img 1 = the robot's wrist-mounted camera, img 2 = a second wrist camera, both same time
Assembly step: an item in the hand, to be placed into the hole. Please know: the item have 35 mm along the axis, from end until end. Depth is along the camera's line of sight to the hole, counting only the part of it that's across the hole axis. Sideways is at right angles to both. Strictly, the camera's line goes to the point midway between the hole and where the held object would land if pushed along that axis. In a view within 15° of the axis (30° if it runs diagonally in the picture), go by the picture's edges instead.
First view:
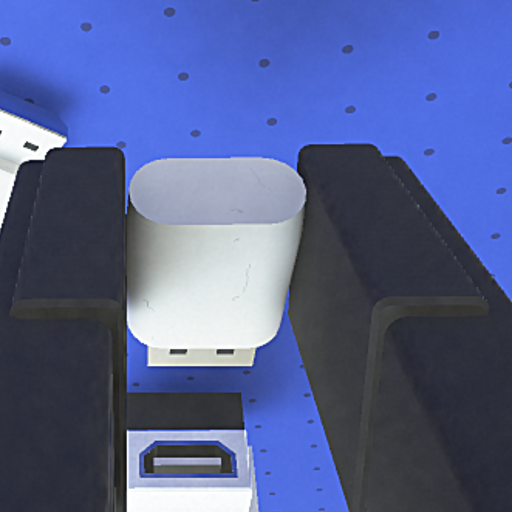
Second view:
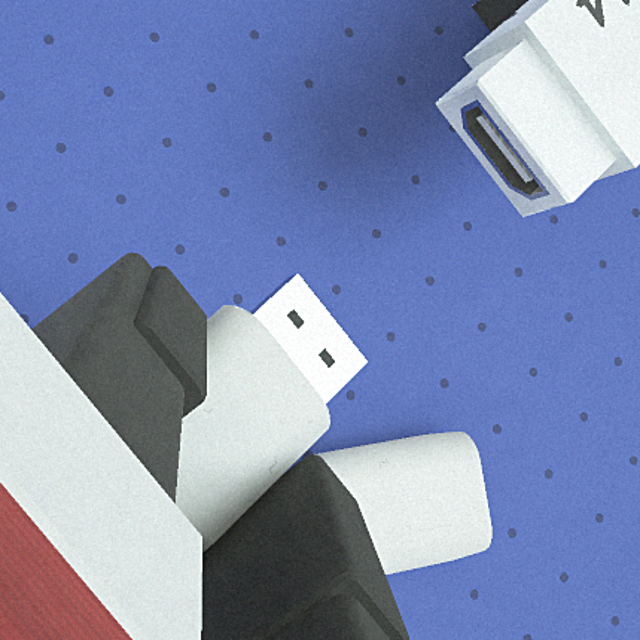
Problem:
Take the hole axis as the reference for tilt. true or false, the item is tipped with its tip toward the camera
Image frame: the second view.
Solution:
false

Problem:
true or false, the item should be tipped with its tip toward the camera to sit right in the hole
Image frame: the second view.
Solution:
true

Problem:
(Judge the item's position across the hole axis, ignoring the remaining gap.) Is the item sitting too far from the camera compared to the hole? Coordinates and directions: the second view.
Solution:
No

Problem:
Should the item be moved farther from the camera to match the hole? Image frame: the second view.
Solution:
Yes
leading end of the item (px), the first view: (199, 352)
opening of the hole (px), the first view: (187, 458)
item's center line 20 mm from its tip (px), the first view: (208, 270)
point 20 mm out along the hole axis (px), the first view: (192, 397)
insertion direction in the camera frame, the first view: [0.03, 0.68, 0.73]
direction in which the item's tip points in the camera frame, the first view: [0.03, 0.63, 0.78]
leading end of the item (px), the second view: (325, 319)
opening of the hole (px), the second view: (500, 152)
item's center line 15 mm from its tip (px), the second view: (243, 396)
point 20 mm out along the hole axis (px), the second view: (402, 242)
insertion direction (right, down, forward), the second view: [0.73, -0.62, 0.29]
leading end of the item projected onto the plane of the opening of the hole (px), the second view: (510, 147)
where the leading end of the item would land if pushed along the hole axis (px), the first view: (188, 473)
